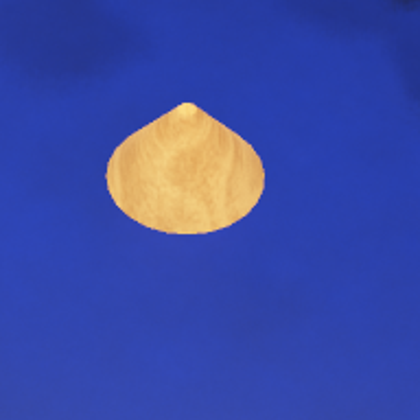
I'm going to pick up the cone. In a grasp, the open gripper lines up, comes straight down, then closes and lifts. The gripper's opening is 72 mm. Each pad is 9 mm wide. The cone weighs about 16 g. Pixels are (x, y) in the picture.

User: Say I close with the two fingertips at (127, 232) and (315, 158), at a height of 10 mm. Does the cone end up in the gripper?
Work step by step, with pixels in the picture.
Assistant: Way in: clear.
The fingers overlap it by 2 mm from their tips.
They only catch its edge, so the first finger pushes it aside.
Answer: No
